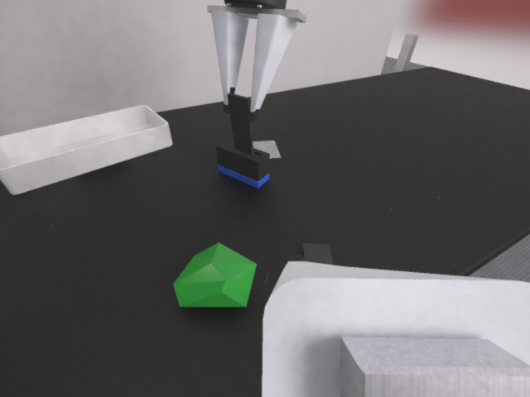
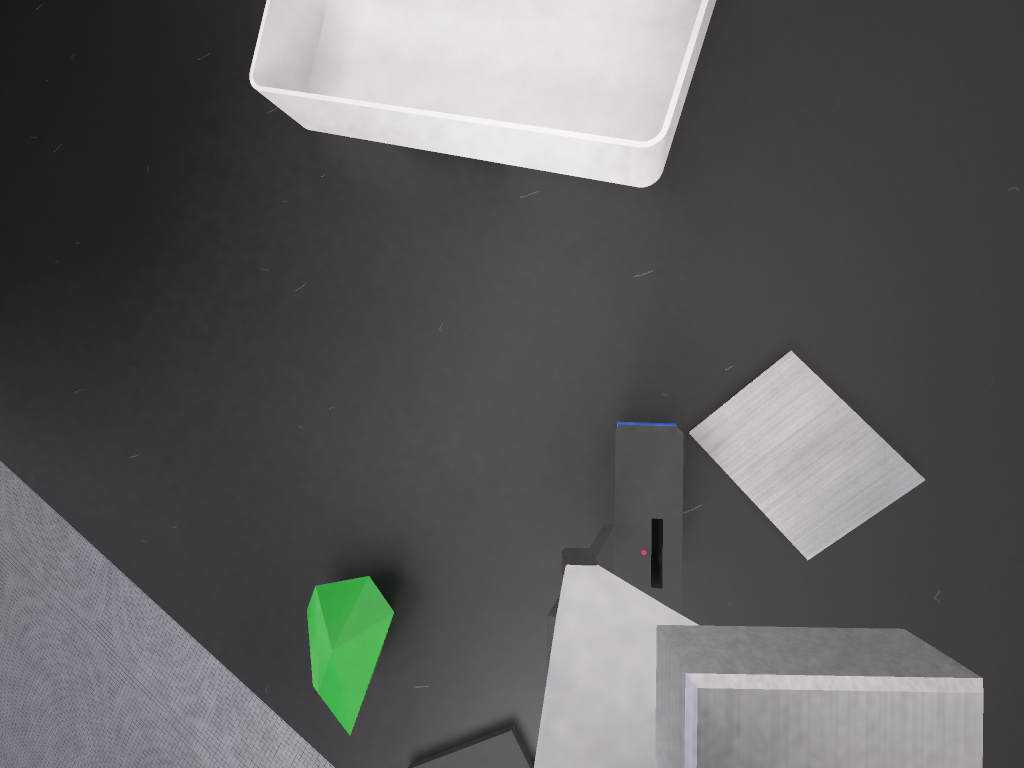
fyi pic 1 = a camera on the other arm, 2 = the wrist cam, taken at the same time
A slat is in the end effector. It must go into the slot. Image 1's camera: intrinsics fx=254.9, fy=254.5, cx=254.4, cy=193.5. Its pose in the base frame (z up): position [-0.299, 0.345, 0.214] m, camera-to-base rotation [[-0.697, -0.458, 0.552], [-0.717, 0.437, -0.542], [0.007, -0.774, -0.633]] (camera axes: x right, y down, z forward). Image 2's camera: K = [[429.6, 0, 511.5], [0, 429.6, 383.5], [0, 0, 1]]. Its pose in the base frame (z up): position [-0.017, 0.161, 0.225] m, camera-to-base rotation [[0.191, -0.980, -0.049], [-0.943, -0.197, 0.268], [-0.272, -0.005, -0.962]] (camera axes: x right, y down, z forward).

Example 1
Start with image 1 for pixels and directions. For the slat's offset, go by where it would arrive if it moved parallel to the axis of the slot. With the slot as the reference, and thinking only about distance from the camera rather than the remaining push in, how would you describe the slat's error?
Closer to the camera than the target

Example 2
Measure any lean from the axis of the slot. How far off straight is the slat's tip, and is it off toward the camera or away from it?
5.9°, away from the camera

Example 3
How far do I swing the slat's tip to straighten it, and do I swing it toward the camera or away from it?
5.9°, toward the camera

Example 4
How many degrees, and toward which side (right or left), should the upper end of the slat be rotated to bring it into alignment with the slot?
3.8° to the right

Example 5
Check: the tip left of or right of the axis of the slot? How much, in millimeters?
left, 10.1 mm

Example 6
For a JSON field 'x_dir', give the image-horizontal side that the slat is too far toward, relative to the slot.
left

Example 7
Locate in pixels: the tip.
(244, 151)

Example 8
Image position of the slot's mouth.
(251, 151)

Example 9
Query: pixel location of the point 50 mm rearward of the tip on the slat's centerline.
(240, 115)

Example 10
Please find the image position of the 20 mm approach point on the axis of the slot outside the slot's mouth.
(251, 137)

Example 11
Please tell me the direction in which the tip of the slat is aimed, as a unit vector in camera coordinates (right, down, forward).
[0.06, 0.70, 0.71]

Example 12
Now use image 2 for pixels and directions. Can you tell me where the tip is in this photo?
(609, 559)

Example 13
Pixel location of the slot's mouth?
(656, 553)

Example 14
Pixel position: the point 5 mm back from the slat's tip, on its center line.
(606, 564)

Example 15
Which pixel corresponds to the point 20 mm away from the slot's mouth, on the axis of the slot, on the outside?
(659, 574)

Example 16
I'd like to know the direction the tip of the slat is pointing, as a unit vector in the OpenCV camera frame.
[0.39, 0.00, 0.92]

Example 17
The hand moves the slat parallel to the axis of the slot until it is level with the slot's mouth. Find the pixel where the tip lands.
(610, 550)

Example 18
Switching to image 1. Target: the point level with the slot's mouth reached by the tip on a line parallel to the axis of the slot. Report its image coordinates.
(244, 157)
